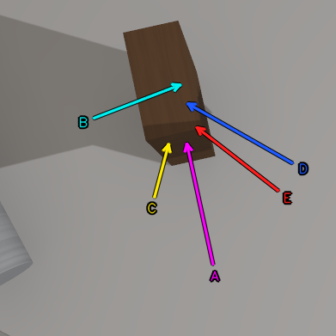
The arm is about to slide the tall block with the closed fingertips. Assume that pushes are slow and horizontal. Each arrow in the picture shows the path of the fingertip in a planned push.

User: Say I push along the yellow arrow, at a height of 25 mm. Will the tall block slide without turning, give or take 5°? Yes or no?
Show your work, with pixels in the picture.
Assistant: The push goes from (154, 197) to (168, 144).
In the picture, it goes mostly up.
The center of mass is at (174, 101). Projected to the push's height, it's at (178, 108).
The push's line passes through the center of mass.
Pushing up, through the center of mass, slides it with almost no turn.
Answer: Yes
